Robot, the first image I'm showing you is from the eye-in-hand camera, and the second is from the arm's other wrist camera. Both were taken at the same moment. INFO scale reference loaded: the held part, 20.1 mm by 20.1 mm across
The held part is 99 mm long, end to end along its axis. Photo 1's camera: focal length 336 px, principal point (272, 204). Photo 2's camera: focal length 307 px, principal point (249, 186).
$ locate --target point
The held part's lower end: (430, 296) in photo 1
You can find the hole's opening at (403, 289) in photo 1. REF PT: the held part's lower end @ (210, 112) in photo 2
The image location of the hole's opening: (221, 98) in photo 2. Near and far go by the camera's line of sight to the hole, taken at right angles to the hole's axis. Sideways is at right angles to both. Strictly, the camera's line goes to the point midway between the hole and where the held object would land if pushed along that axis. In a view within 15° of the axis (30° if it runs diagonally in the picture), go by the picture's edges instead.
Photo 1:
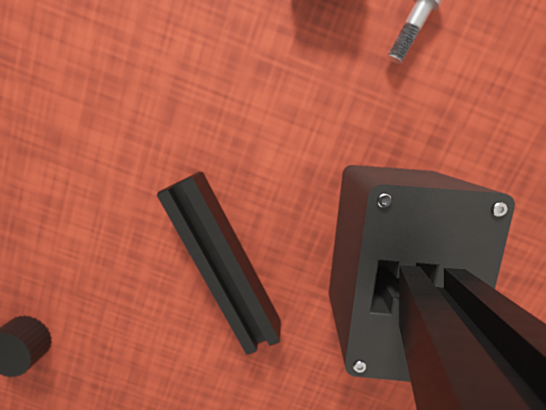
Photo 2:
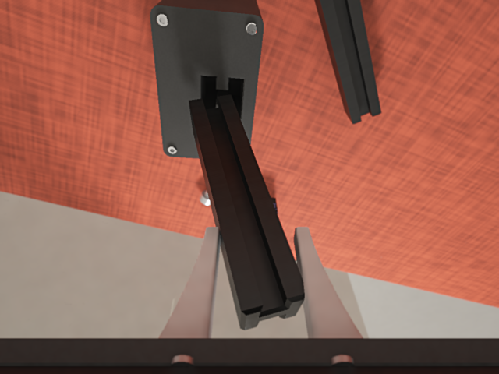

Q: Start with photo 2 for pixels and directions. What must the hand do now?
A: Tilt the held part's rear end 16° left and 11° toward the camera, pivoting on its tip. Twist it 5° clockwise, as seen from its rear end. Shift the held part 4.6 mm right and 3.9 mm toward the camera. Then slide it straight in.
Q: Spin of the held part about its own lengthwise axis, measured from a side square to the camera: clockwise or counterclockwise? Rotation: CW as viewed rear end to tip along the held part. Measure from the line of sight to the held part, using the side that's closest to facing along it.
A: Clockwise
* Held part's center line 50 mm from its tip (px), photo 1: (472, 362)
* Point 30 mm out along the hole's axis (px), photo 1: (438, 340)
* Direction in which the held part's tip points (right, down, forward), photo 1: [0.29, 0.01, 0.96]
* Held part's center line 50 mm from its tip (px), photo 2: (235, 192)
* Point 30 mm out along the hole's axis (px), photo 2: (219, 125)
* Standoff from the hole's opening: 10.8 mm
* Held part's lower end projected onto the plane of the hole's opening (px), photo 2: (212, 103)
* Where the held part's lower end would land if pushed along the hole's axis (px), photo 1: (418, 282)
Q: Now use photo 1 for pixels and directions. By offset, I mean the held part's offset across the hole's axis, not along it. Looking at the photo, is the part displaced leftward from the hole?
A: No
